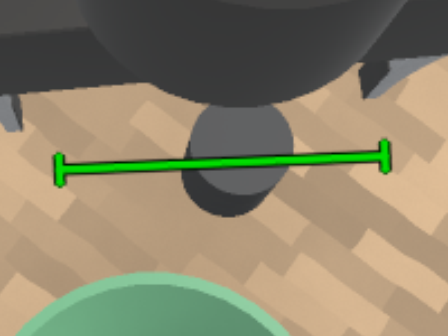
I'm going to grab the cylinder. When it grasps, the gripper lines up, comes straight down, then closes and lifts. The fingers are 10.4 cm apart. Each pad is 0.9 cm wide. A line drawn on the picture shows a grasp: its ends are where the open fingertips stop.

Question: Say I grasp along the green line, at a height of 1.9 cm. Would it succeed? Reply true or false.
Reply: true
